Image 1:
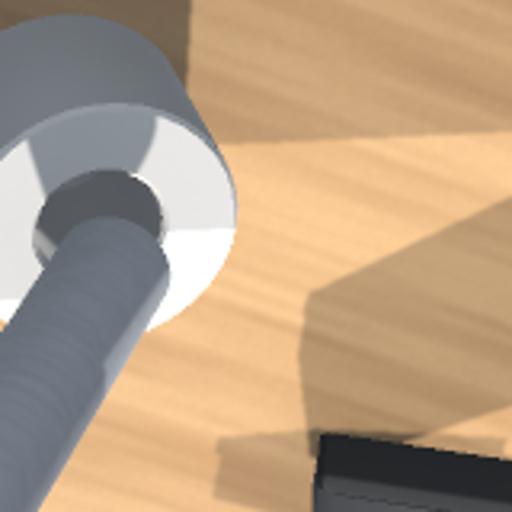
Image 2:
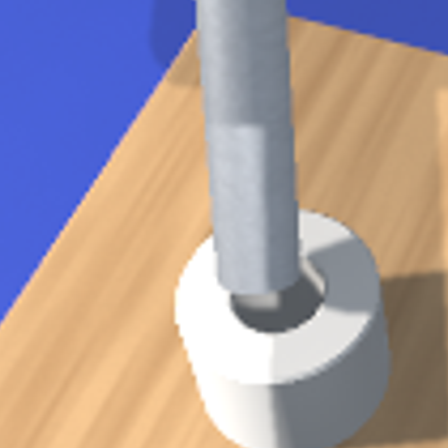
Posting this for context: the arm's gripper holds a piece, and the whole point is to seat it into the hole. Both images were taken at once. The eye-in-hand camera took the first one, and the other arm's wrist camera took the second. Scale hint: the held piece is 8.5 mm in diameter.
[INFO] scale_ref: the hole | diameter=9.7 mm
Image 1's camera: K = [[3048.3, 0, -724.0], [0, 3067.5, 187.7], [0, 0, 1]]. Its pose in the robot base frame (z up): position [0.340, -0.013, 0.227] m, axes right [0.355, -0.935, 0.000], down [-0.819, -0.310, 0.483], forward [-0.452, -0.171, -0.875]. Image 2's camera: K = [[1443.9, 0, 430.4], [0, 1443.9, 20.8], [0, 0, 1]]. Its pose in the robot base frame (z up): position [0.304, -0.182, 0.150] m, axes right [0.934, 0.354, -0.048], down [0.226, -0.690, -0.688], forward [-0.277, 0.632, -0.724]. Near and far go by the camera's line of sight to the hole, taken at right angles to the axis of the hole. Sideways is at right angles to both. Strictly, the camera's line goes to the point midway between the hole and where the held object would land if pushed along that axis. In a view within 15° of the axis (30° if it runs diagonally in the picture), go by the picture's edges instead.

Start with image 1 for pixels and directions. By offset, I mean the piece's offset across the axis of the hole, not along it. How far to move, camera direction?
1.4 mm toward the camera.
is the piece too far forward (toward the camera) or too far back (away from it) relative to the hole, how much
too far back, 1.4 mm
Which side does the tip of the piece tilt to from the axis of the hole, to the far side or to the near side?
Far side
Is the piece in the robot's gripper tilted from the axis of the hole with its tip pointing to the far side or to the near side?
Far side
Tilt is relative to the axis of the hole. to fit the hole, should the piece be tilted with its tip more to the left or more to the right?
left
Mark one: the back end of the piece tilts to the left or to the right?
left
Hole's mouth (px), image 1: (99, 228)
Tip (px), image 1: (113, 268)
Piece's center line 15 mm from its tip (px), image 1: (56, 358)
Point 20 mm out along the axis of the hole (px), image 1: (166, 370)
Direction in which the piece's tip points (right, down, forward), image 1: [0.48, -0.41, 0.77]
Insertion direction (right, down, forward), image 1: [0.00, -0.48, 0.88]
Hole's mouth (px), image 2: (277, 290)
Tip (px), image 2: (259, 274)
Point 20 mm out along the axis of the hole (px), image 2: (250, 170)
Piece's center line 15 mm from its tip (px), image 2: (249, 135)
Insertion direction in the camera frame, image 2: [0.05, 0.69, 0.72]
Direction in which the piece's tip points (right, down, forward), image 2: [0.02, 0.95, 0.30]
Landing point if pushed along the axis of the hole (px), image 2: (263, 293)
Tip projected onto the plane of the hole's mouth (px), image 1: (102, 245)
